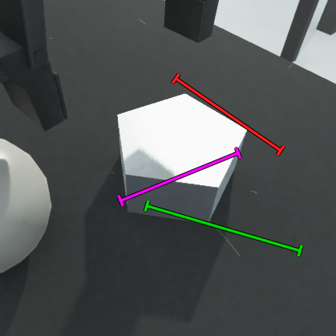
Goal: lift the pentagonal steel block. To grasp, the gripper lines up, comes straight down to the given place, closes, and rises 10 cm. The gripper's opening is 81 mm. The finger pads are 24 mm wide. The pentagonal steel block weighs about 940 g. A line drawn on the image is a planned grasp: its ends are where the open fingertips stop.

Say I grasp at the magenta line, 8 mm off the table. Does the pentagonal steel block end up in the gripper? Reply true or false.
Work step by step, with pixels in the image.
Open fingertips: [120, 200] and [238, 153]
Way in: clear.
The fingers overlap it by 26 mm from their tips.
Width at the pads: 73 mm
Once gripped, the pads press on it head-on.
Weight: about 940 g
Center of mass: [175, 157], 8 mm horizontally from the middle of where it's gripped
The pads can hold that.
Answer: true
